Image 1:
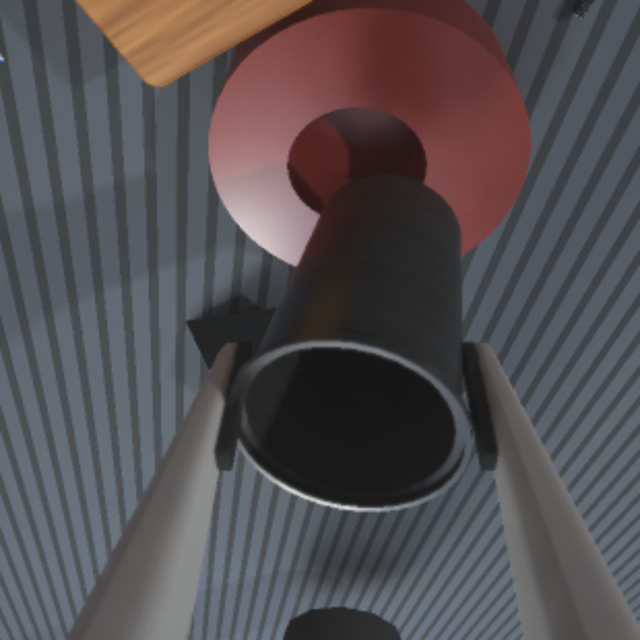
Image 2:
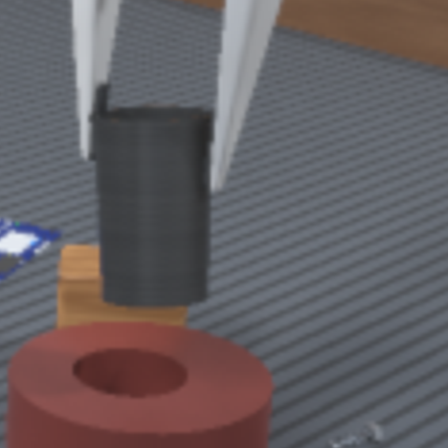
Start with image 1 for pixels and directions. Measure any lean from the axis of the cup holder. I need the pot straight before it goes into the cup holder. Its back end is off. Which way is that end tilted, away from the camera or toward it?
Toward the camera.
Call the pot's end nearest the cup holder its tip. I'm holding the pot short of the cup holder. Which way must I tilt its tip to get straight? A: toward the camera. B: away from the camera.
A
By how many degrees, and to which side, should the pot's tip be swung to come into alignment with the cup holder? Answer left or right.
9 degrees, left
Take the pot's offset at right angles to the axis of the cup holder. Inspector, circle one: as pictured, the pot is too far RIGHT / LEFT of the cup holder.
Right
